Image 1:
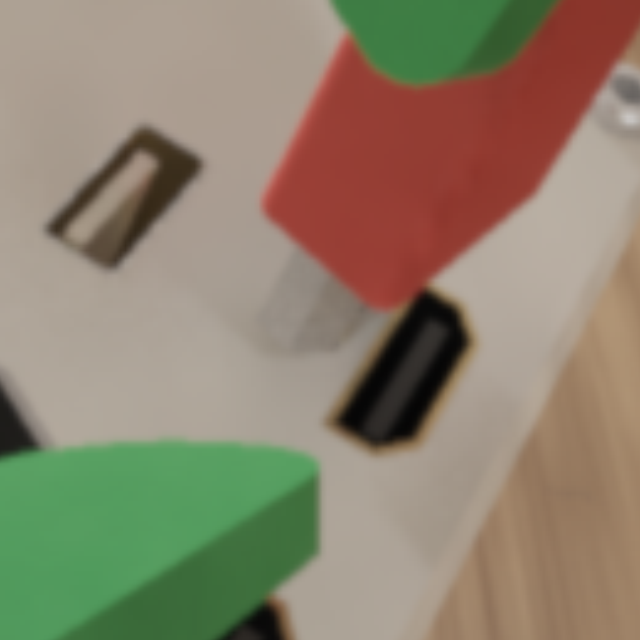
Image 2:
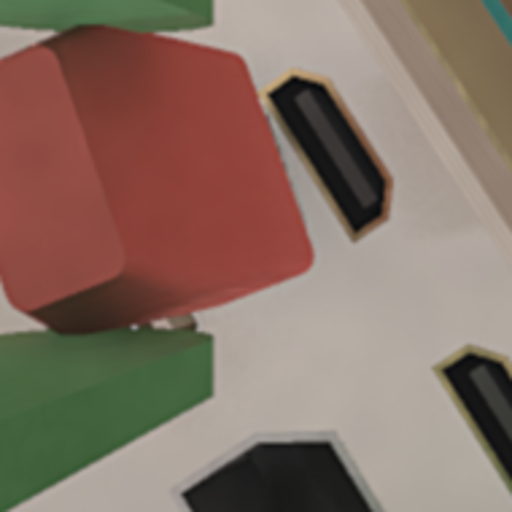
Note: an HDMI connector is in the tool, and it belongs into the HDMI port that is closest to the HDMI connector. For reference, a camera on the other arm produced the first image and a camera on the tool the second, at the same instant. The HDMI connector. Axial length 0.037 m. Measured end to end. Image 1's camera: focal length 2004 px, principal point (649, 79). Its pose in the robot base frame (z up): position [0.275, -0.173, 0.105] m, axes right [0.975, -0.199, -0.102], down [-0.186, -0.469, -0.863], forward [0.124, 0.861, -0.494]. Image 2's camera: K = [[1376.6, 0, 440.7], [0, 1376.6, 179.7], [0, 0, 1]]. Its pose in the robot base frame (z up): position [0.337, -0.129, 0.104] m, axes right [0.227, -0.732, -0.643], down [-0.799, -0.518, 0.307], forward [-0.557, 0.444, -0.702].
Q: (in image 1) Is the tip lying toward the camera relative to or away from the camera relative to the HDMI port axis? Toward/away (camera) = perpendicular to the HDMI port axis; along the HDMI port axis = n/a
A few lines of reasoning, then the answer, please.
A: Image 1: tip at (349, 294), HDMI port at (411, 370)
Image 2: tip at (265, 179), HDMI port at (332, 148)
Let g be the gap along the axis, d the offset away from image 1's camera, and s the offset to the right in image 1
s ≈ -5.8 mm
In image 1 it looks 2.0 mm out along the axis: 0.7 g + 0.71 d + 0.02 s = 2.0
In image 2 it looks 3.1 mm across the axis (down is positive): -0.77 d - 0.64 s = 3.1
Solving: g = 2.2 mm, d = 0.8 mm
Final answer: away
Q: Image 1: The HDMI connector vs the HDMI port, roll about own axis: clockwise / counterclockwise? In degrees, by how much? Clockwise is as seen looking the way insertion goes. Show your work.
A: Across its tip, its midline runs from (323, 271) to (376, 317)
Matched to the HDMI port, that would run from (319, 275) to (380, 313)
So it's rolled about 13° clockwise
Final answer: clockwise, 13°
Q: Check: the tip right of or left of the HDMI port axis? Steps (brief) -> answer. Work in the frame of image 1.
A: Tip at (349, 294), HDMI port at (411, 370)
Gap along the axis ≈ 2.2 mm
Pushed straight in, it lands at (337, 316)
Its miss has a component of 91.5 px left
Scale that way ≈ 15.8 px/mm
Offset = 91.5 / 15.8 = 5.8 mm
Final answer: left
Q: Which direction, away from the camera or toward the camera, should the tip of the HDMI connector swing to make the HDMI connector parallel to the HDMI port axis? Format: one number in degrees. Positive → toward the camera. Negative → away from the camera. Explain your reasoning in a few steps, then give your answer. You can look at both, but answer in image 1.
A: Tip at (349, 294)
10 mm back along its center line: (409, 189)
If it were straight, that would be at (409, 189)
The difference has a component of 0.0 px toward the camera
At about 11.13 px/mm, that's 0.0 / 11.13 = 0.0 mm
Its tail end leans asin(0.0 / 10) = 0° that way
Final answer: 0
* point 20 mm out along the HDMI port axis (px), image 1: (541, 159)
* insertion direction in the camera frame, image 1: [-0.44, 0.69, 0.58]
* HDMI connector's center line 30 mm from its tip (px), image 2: (94, 179)
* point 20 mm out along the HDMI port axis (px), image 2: (244, 141)
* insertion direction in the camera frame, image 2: [0.23, 0.00, 0.97]
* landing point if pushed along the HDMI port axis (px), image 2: (274, 179)
